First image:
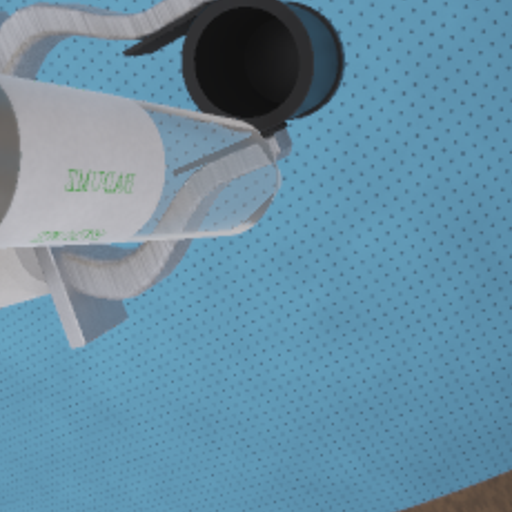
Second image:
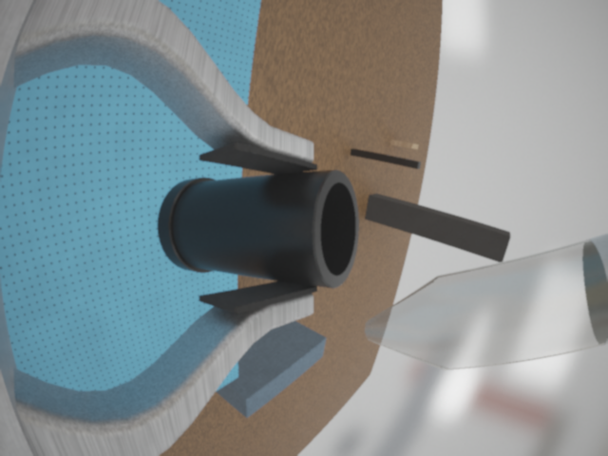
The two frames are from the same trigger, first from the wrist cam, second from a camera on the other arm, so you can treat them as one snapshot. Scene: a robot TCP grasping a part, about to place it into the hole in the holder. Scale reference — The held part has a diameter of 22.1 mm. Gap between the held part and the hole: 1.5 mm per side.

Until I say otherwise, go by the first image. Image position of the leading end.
(270, 180)
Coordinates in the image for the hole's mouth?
(245, 62)
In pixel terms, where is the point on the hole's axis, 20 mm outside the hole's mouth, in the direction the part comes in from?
(222, 63)
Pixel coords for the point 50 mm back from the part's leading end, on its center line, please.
(127, 170)
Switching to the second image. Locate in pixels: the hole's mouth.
(340, 229)
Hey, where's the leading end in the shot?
(370, 330)
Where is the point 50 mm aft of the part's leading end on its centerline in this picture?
(573, 298)
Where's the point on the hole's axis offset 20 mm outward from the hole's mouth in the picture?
(415, 231)
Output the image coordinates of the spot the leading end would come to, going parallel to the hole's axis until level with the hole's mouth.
(333, 324)
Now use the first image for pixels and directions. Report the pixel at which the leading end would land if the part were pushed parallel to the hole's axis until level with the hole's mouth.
(279, 172)
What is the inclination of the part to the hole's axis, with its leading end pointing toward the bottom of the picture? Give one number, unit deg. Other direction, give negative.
9
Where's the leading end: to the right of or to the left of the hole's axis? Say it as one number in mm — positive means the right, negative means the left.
9.2
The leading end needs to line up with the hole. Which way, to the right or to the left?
Left
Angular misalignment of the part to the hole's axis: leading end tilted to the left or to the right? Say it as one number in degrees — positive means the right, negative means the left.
16
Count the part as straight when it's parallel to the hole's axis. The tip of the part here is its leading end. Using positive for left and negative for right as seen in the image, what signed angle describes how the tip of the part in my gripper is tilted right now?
-16°
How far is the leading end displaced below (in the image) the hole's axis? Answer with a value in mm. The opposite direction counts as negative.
24.1
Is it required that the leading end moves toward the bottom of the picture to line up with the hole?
No
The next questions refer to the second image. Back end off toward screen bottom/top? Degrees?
Toward screen top, 13°
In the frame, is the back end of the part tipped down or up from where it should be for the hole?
up
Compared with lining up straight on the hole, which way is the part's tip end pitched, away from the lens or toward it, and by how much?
Away from the lens, 13°
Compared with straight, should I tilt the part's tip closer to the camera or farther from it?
Closer to the camera.
